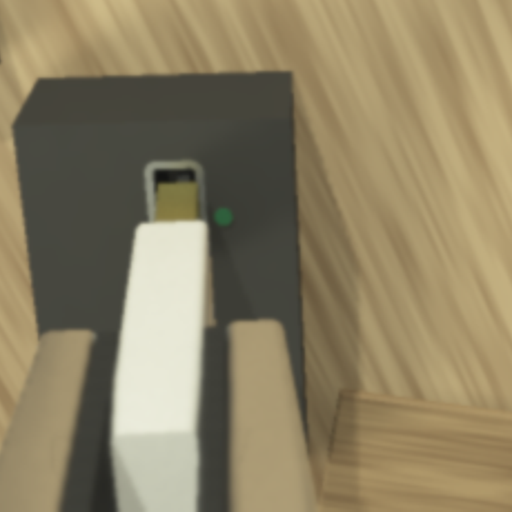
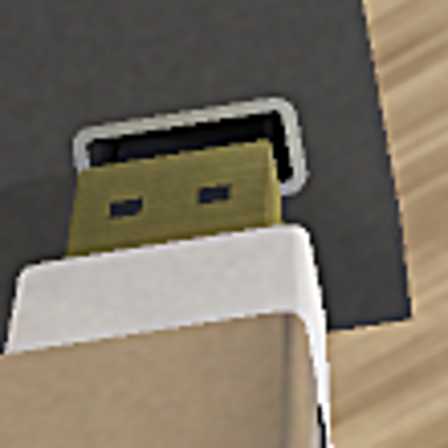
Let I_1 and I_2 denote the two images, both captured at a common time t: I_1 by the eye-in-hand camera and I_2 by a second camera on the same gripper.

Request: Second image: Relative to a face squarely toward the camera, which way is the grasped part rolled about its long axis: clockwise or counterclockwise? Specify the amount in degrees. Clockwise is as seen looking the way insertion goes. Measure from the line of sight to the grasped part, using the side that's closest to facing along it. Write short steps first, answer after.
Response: Across its tip, its midline runs from (85, 199) to (276, 169)
Square to the camera, that would run from (83, 178) to (277, 190)
So it's rolled about 14° counterclockwise
So: counterclockwise, 14 degrees

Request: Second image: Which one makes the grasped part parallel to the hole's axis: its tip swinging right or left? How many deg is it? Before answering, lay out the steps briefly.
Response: Tip at (180, 184)
10 mm back along its center line: (174, 275)
If it were straight, that would be at (172, 265)
The difference has a component of 2.4 px right
At about 17.48 px/mm, that's 2.4 / 17.48 = 0.1 mm
Its rear end leans asin(0.1 / 10) = 1° that way, so its tip points left
So: right, 1 degree

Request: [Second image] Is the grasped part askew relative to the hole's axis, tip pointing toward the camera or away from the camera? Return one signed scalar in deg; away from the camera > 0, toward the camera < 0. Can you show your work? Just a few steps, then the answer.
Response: If it were straight, the grasped part would be seen about 27° from end-on
It's seen about 31° from end-on
Its rear end leans 31 - 27 = 4° away from the camera, so its tip points toward the camera
So: -4
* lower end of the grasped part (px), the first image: (182, 229)
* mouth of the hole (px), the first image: (177, 216)
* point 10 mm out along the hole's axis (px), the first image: (167, 264)
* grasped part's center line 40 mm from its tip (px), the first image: (162, 485)
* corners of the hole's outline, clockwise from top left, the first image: (151, 168), (195, 167), (202, 263), (160, 264)
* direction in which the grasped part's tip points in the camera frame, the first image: [-0.01, -0.31, 0.95]
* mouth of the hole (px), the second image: (190, 160)
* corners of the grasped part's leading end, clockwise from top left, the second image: (77, 167), (269, 137), (282, 200), (92, 231)
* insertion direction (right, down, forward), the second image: [0.00, -0.25, 0.97]
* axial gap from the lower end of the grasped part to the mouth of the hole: 1.8 mm
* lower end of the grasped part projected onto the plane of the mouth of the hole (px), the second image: (181, 171)
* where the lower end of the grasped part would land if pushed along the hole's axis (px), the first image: (183, 221)

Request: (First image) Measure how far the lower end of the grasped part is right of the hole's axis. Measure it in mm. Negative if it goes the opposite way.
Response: 0.8

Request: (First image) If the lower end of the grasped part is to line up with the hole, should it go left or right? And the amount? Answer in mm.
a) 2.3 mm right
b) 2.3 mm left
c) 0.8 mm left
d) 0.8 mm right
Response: c
